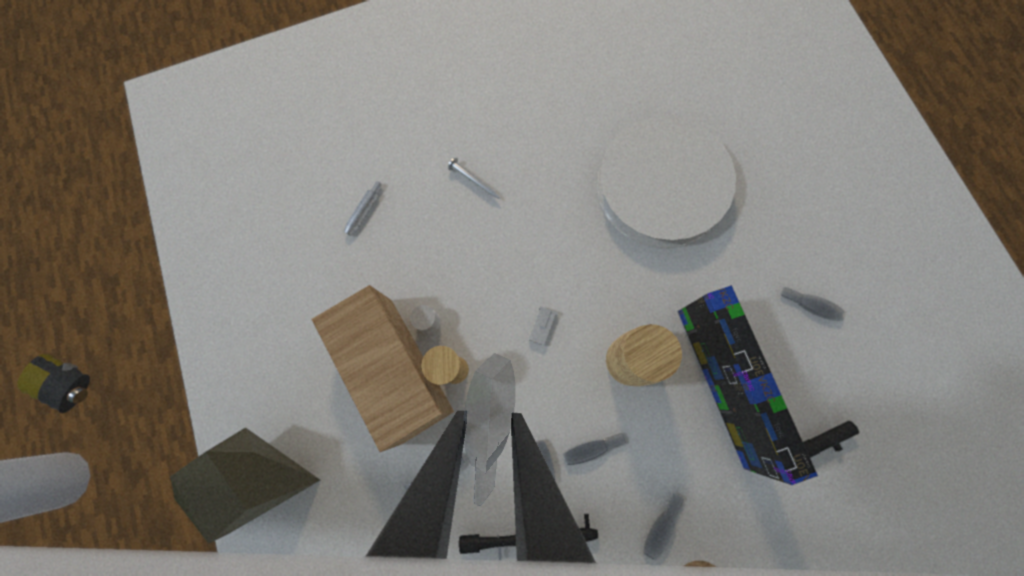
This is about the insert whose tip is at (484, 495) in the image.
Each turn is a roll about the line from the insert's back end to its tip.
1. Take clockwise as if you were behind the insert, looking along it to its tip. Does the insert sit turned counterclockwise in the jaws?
No

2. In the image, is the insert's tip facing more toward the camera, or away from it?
Away

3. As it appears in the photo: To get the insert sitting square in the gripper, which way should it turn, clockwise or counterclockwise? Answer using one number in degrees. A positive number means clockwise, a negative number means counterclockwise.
-31
